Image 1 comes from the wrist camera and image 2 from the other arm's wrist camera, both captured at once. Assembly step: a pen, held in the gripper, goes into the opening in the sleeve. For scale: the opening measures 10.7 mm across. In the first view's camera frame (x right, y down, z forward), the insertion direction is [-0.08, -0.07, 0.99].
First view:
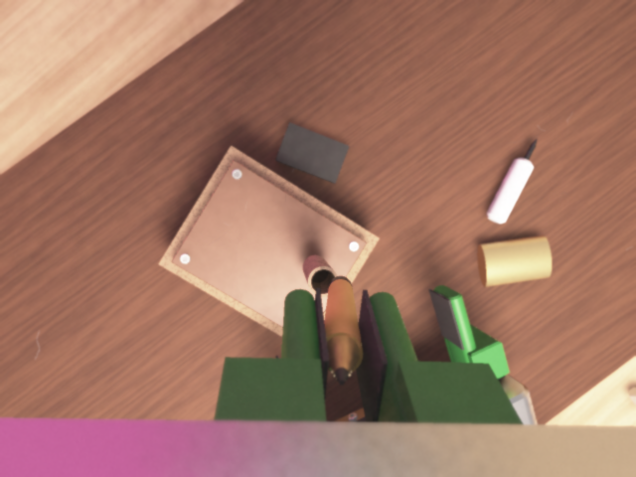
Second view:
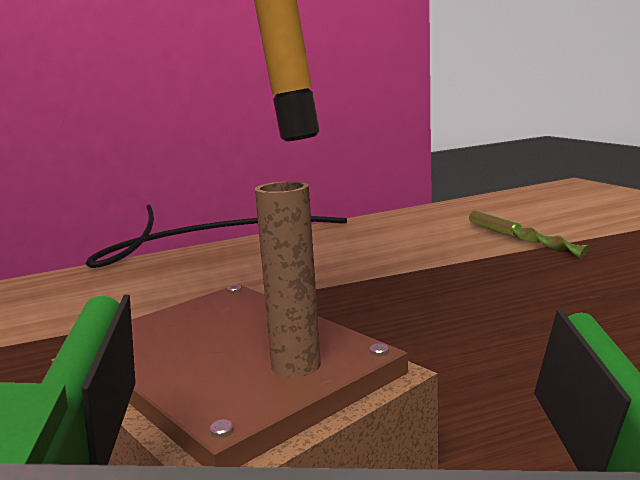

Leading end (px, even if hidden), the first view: (340, 286)
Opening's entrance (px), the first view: (323, 281)
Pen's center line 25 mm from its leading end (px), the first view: (340, 298)
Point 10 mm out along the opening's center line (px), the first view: (325, 285)
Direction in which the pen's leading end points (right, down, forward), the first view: [0.04, -0.06, 1.00]
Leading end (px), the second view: (300, 138)
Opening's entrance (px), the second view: (281, 186)
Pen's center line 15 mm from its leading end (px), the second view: (288, 73)
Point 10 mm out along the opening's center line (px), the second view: (278, 146)
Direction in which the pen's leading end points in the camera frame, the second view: [0.18, 0.95, 0.24]
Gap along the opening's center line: 11.8 mm
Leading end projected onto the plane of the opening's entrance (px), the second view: (304, 187)
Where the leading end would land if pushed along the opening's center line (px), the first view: (337, 282)

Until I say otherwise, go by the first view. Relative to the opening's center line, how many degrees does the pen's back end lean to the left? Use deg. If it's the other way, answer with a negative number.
+7

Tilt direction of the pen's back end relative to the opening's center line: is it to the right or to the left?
Left
